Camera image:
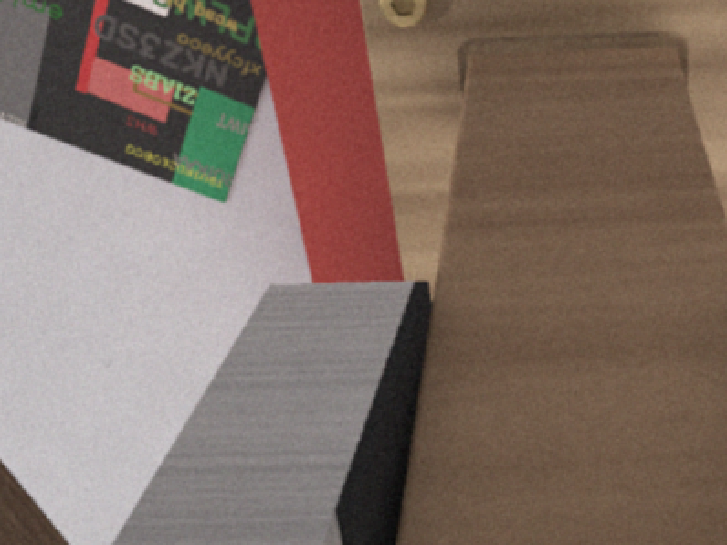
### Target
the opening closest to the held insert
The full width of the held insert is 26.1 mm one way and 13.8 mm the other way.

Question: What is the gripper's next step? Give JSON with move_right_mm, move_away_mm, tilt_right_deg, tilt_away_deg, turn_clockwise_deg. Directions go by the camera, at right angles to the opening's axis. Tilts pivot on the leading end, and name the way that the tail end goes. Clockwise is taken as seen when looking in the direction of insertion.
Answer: {"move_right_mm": 0.1, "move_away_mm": 0.1, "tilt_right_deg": 0, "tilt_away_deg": 0, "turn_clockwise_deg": 0}
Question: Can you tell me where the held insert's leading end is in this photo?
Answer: [574, 102]
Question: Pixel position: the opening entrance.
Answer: [575, 98]
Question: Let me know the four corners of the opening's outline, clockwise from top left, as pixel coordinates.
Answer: [464, 46], [680, 38], [679, 147], [476, 156]
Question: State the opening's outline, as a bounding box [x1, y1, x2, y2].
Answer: [464, 38, 680, 156]
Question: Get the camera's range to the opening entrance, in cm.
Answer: 14.6 cm
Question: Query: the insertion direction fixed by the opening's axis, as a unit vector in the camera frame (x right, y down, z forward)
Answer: [-0.06, -0.58, 0.82]
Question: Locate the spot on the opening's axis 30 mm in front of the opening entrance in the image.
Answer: [581, 204]
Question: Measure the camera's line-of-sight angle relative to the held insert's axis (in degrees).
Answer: 21.9
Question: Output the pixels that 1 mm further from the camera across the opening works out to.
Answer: 7.4
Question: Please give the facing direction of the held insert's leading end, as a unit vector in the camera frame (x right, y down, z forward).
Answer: [-0.07, -0.58, 0.81]
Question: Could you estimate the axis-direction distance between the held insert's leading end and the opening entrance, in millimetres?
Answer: 1.8
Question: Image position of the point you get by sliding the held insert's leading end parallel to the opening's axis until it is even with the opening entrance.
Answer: [574, 97]
